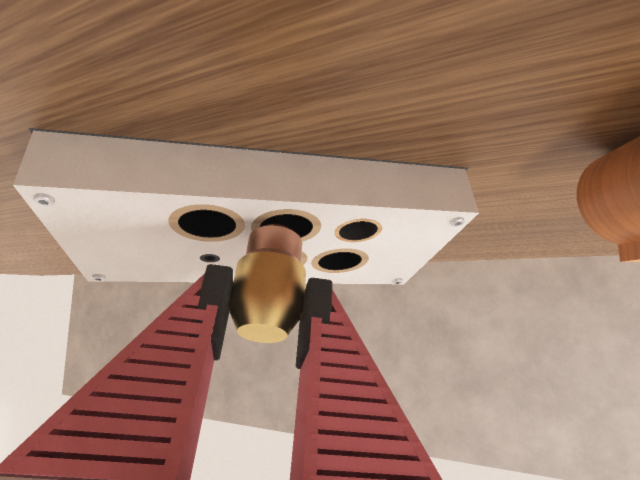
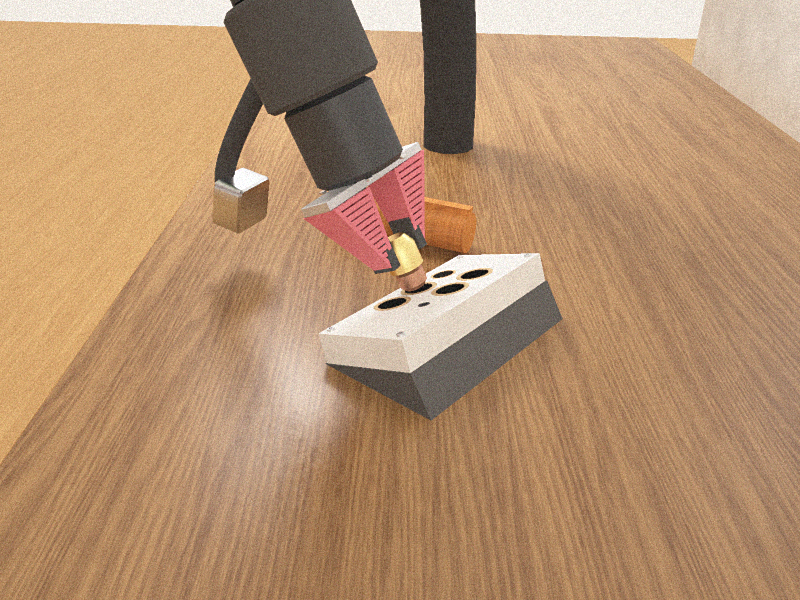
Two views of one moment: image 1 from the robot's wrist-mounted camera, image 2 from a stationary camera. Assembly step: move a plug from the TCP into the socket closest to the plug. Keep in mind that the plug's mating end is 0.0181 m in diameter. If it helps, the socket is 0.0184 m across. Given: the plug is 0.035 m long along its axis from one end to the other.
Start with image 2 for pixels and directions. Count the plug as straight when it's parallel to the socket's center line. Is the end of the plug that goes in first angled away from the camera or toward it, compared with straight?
away
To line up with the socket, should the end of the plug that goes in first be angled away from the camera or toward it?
toward
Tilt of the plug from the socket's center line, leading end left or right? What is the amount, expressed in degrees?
right, 10.2 deg
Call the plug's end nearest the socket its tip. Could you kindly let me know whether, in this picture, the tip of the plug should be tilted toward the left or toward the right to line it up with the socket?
The tip should be tilted toward the left.
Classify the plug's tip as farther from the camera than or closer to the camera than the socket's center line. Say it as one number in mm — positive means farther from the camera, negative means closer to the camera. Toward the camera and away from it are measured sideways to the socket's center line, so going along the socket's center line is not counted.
-3
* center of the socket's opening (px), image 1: (286, 227)
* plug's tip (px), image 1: (276, 235)
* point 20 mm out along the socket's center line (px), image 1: (288, 282)
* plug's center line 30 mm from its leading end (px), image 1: (264, 317)
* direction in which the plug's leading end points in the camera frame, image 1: [0.04, -0.81, 0.59]
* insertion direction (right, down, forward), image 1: [-0.08, -0.88, 0.48]
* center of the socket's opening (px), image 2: (418, 288)
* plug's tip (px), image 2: (415, 286)
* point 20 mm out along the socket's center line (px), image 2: (411, 258)
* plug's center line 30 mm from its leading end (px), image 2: (396, 244)
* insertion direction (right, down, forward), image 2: [0.24, 0.93, 0.27]
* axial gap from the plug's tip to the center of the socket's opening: 3 mm
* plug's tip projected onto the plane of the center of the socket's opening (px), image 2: (416, 290)
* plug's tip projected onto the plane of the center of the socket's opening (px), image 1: (276, 228)
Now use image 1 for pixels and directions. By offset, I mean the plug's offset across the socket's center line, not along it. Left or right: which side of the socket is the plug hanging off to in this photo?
left
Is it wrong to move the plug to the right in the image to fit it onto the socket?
No
